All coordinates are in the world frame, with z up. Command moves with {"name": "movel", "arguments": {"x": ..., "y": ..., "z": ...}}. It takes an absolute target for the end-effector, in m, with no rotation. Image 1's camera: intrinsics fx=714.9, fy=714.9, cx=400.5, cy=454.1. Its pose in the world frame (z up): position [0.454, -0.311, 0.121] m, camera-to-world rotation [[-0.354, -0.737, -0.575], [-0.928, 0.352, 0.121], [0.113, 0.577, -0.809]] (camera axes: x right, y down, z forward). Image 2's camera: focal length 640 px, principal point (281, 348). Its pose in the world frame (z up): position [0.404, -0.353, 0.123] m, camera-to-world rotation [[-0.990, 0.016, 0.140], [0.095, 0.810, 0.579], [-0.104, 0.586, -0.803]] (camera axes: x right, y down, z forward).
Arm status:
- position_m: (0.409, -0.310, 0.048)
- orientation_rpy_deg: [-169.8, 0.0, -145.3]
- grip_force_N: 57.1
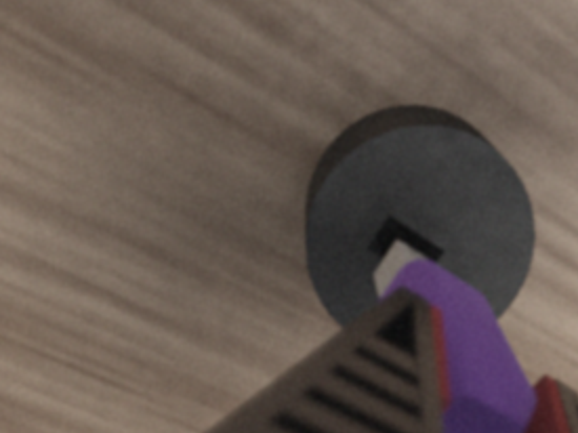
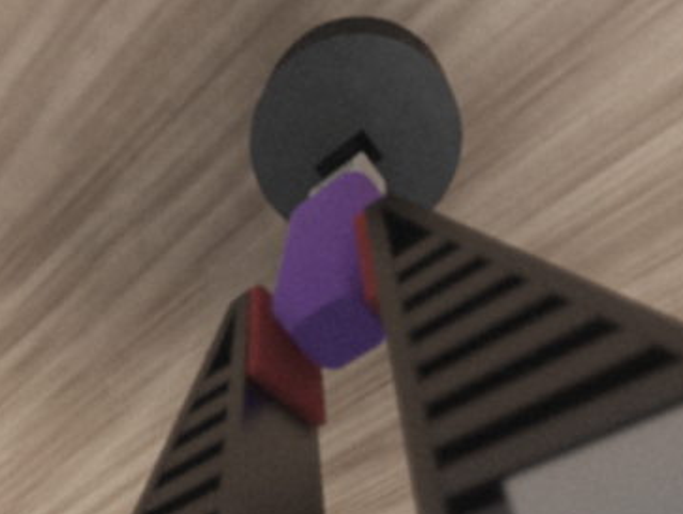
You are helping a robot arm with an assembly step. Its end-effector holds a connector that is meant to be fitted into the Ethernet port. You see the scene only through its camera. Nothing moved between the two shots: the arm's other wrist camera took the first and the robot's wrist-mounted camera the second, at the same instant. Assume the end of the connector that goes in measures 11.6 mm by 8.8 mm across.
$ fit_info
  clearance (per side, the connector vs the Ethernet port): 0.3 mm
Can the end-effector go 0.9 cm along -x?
{"name": "movel", "arguments": {"x": 0.400, "y": -0.310, "z": 0.048}}
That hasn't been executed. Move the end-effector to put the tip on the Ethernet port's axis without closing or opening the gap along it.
{"name": "movel", "arguments": {"x": 0.409, "y": -0.310, "z": 0.048}}
